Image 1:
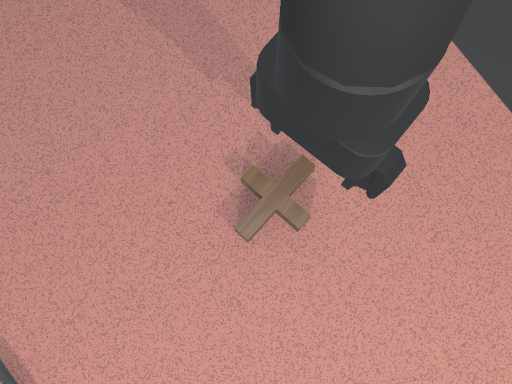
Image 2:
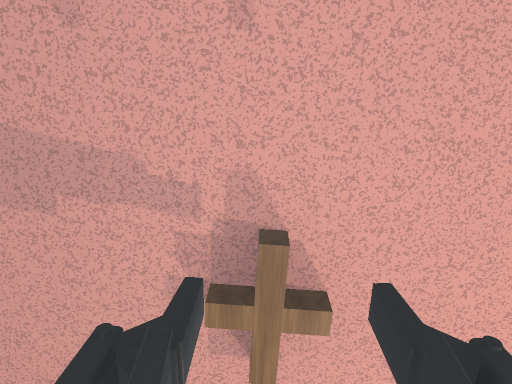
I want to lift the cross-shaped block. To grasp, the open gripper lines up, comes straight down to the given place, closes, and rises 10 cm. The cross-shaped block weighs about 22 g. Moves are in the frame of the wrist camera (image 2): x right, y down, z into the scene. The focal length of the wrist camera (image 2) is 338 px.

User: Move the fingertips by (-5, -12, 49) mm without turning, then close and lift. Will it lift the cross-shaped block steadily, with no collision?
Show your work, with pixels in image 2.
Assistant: Open fingertips: (207, 244) and (327, 247)
Their height above the table: 7 mm
Way in: clear.
The fingers overlap it by 11 mm from their tips.
Width at the pads: 14 mm
Once gripped, the pads press on it head-on.
Weight: about 22 g
Center of mass: (267, 308), 37 mm horizontally from the middle of where it's gripped
The pads can hold that.
Answer: Yes
